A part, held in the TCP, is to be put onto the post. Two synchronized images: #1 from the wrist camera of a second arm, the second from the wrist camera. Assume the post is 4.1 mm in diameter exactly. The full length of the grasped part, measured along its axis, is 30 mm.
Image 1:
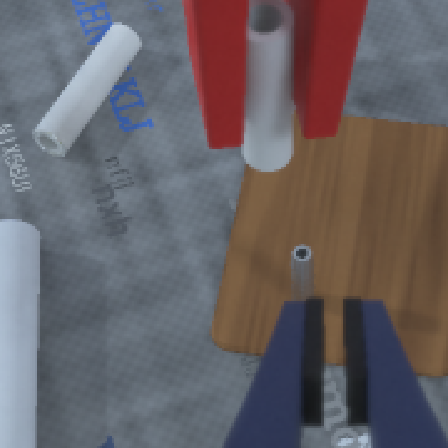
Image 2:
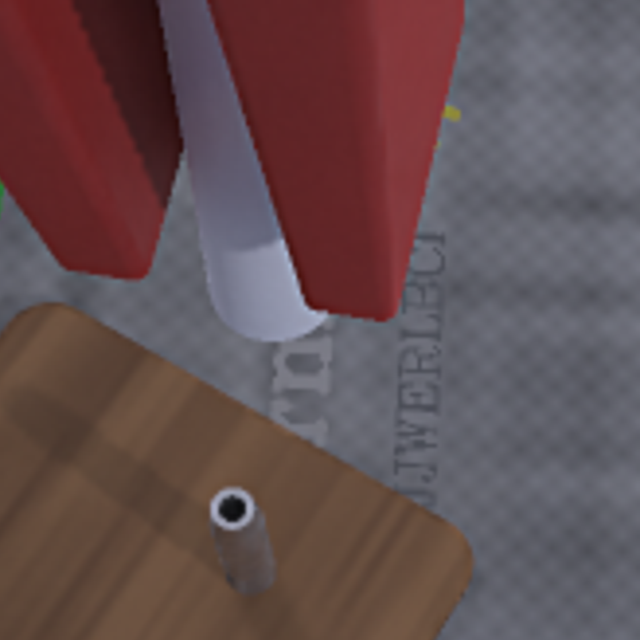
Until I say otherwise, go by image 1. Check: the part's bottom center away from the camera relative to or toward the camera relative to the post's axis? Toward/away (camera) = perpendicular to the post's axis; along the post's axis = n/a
Toward
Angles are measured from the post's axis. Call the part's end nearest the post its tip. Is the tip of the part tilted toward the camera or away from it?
away
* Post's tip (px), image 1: (302, 253)
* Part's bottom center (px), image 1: (267, 151)
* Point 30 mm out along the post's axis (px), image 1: (299, 142)
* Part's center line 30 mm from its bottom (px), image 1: (264, 20)
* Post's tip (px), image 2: (232, 508)
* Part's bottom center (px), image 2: (274, 289)
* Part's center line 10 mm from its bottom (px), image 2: (261, 187)
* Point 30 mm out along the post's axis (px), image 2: (180, 334)
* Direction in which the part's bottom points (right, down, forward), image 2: [-0.10, 0.40, 0.91]
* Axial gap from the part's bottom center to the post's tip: 33 mm
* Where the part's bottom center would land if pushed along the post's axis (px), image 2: (309, 487)
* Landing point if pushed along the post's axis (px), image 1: (275, 271)
